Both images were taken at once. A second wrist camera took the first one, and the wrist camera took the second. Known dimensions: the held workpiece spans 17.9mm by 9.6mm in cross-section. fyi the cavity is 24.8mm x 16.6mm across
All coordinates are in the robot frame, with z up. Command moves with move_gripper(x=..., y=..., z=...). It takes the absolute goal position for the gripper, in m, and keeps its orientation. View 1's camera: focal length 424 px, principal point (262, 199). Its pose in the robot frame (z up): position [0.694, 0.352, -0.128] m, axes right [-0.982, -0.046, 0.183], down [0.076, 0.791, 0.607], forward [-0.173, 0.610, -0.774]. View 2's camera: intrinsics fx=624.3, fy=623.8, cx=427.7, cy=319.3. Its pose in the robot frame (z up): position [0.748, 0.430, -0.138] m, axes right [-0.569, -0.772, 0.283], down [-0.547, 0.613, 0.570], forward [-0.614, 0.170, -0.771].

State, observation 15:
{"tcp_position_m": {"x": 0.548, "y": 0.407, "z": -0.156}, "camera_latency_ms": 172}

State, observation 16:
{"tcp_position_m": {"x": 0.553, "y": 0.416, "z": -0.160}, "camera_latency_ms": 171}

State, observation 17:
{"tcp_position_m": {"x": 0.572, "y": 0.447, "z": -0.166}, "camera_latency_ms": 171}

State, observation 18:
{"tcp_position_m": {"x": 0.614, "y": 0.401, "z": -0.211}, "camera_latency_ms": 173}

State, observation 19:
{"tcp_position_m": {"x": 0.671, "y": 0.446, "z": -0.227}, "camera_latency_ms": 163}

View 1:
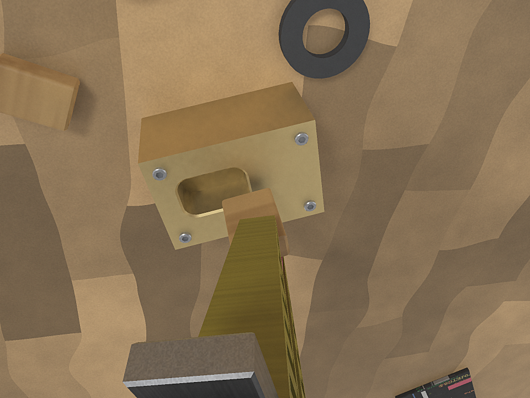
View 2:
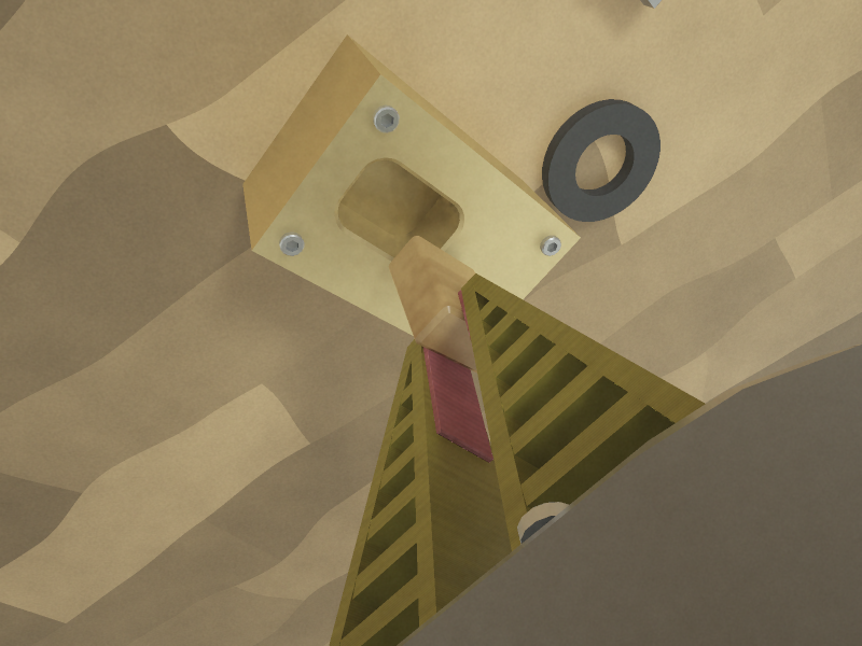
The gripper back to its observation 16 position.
move_gripper(x=0.553, y=0.416, z=-0.160)
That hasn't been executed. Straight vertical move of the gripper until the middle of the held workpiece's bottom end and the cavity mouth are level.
move_gripper(x=0.671, y=0.446, z=-0.231)
